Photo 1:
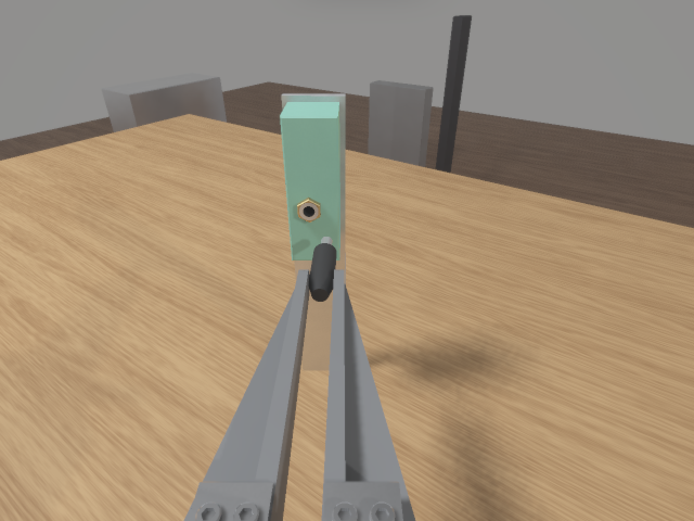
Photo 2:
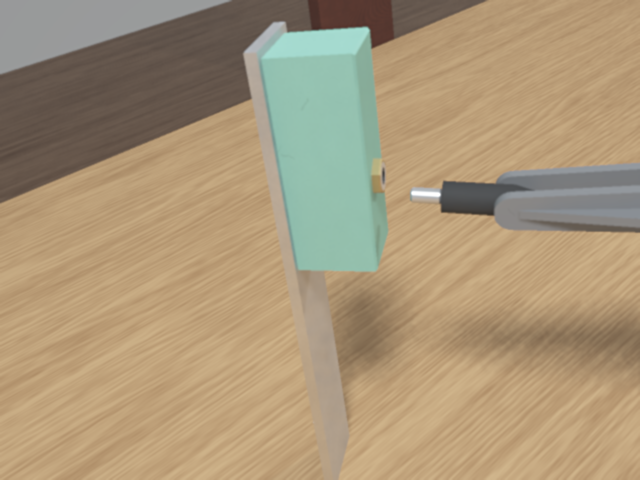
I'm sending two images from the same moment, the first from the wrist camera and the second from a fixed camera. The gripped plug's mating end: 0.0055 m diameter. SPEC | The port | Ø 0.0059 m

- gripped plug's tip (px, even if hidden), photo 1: [326, 240]
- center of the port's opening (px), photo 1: [308, 211]
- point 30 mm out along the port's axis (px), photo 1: [303, 242]
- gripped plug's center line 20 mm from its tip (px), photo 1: [323, 264]
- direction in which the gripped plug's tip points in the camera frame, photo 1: [0.03, -0.59, 0.81]
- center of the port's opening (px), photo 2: [383, 175]
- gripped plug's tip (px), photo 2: [410, 194]
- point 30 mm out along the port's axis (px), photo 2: [475, 174]
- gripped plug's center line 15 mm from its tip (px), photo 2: [454, 197]
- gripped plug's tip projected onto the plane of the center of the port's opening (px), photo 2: [390, 195]
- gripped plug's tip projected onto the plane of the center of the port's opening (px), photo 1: [327, 233]
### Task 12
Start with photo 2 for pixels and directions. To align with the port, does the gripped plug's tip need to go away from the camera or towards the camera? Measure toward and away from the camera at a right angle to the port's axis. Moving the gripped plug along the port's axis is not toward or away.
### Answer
towards
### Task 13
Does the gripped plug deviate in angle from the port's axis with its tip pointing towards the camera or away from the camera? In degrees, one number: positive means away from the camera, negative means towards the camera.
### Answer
0
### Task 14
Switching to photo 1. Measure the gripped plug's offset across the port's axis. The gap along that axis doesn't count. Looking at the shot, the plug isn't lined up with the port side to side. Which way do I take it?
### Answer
Left
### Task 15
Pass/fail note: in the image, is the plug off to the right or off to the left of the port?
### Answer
Off to the right
